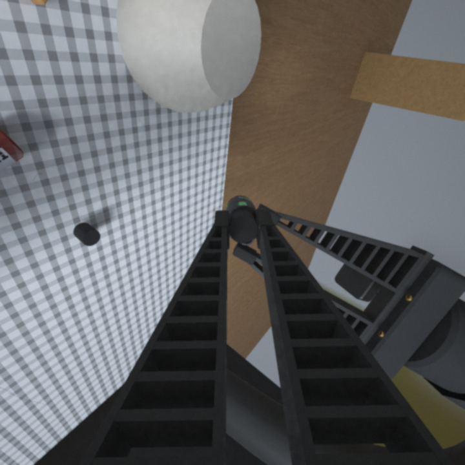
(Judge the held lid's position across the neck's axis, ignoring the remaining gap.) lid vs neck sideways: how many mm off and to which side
3 mm, left
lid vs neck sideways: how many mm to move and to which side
3 mm, right
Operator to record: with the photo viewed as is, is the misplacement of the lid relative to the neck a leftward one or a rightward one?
Leftward
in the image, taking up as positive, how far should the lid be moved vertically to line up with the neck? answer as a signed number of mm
-10 mm
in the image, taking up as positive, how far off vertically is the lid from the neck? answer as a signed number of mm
+10 mm
